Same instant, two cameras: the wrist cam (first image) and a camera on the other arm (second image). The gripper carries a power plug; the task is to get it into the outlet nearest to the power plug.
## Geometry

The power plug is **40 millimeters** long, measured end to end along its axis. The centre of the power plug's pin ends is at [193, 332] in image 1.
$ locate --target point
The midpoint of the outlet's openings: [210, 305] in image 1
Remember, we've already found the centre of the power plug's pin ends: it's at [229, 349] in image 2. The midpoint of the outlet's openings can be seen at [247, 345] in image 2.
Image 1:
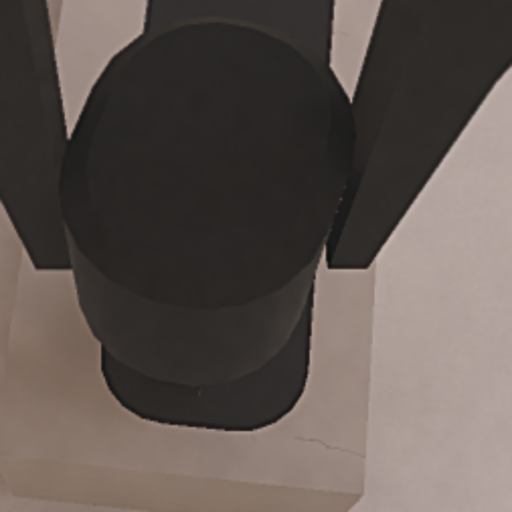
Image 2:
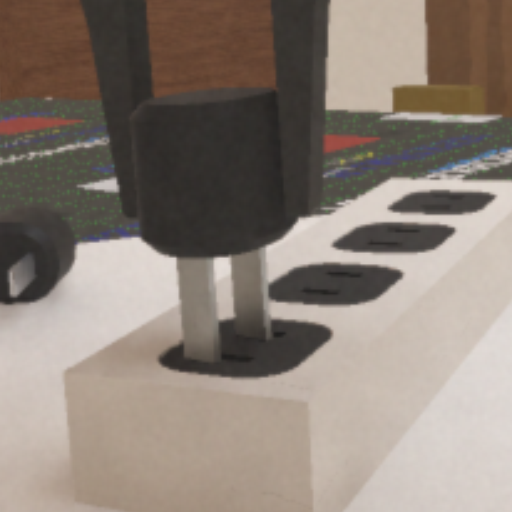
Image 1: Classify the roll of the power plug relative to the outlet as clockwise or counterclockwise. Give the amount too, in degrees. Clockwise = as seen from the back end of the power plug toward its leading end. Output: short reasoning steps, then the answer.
Across its leading end, its midline runs from [167, 323] to [220, 341]
Matched to the outlet, that would run from [166, 329] to [221, 335]
So it's rolled about 14° clockwise
Final answer: clockwise, 14 deg
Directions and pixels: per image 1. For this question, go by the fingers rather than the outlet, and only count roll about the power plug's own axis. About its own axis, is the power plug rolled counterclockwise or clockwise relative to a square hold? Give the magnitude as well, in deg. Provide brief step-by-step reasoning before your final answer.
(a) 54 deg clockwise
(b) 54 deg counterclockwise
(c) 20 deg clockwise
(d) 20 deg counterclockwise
Across its leading end, its midline runs from [167, 323] to [220, 341]
Square in the fingers, that would run from [165, 332] to [221, 332]
So it's rolled about 20° clockwise
Final answer: c
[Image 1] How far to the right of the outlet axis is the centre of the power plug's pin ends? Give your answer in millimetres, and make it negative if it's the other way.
-1.4
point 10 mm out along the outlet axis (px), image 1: [215, 268]
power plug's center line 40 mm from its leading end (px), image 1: [209, 143]
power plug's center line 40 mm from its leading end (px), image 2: [209, 97]
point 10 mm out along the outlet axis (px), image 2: [243, 284]
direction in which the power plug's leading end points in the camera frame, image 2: [0.08, 0.98, 0.19]
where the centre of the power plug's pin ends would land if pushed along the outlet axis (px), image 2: [229, 351]
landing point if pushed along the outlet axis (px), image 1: [193, 332]
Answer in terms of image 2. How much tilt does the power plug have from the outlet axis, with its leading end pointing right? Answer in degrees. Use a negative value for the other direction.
1
